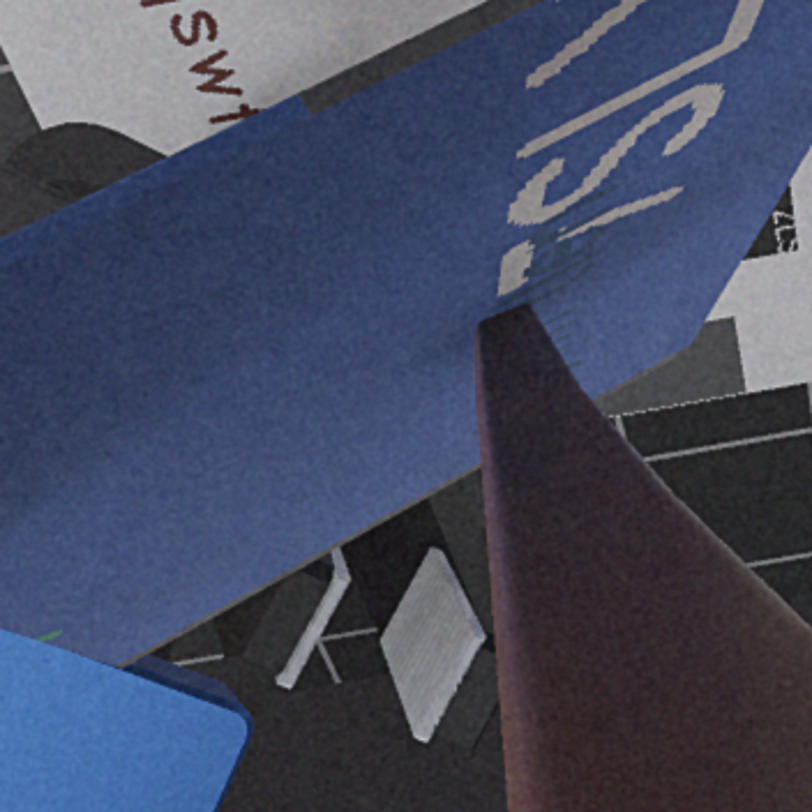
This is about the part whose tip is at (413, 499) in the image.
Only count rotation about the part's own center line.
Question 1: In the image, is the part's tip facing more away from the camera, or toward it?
Away

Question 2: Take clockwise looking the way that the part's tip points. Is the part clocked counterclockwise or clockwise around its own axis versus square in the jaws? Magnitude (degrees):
28° counterclockwise

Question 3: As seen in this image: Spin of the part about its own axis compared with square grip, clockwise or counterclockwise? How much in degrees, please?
28° counterclockwise
